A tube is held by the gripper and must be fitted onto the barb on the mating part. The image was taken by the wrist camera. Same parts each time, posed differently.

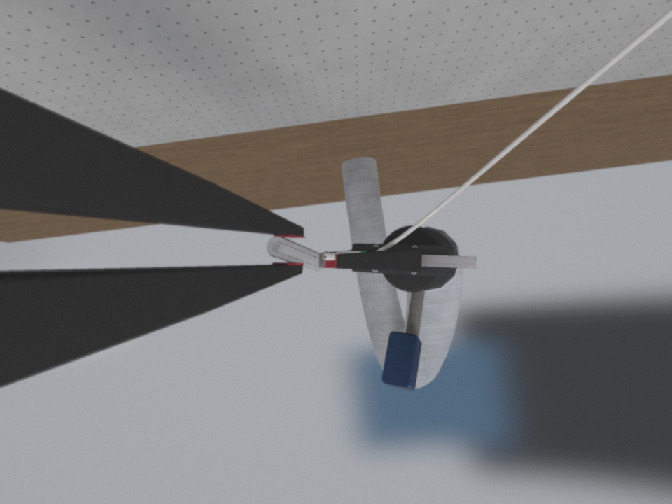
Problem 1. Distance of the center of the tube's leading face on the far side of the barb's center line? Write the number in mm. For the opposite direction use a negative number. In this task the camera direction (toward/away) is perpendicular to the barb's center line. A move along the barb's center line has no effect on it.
0.5
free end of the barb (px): [325, 256]
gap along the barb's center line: 7.0 mm

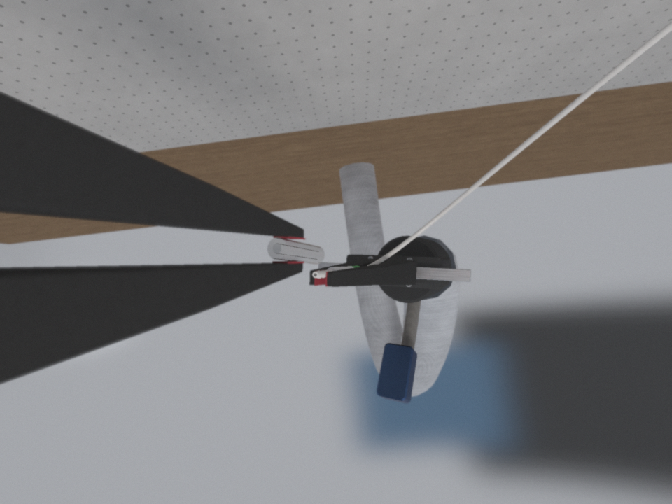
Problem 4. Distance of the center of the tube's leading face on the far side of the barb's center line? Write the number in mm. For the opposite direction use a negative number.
-2.0
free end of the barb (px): [315, 274]
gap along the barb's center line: 1.4 mm

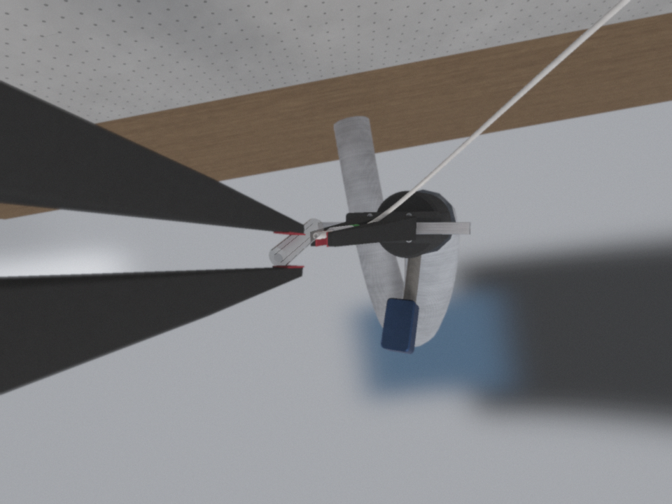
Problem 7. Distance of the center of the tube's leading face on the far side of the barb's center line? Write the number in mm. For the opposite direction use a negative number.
-2.4
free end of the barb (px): [315, 235]
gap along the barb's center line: 3.6 mm

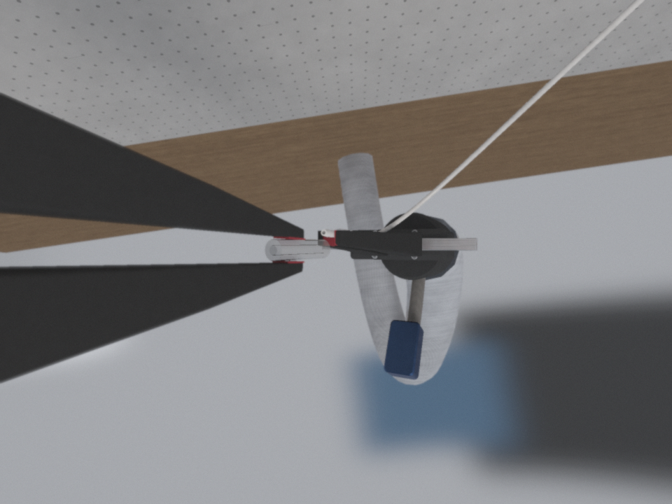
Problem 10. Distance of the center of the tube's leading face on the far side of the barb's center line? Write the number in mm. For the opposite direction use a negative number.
-0.7
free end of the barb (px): [323, 232]
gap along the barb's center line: 1.1 mm

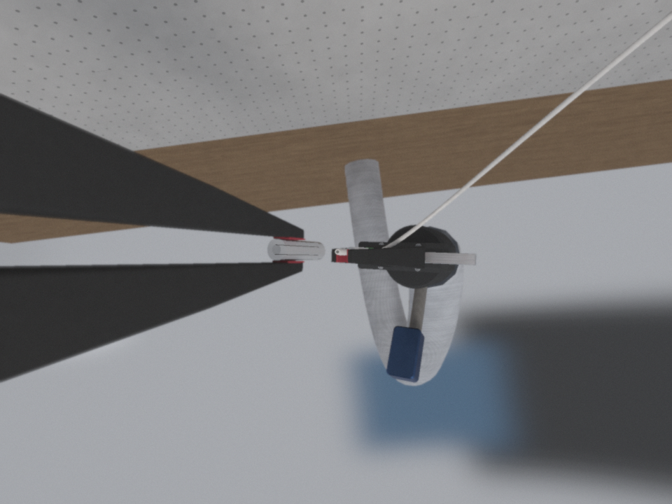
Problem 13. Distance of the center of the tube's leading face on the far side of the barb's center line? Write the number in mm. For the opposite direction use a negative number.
0.0
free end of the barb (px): [337, 251]
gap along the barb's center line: 25.1 mm
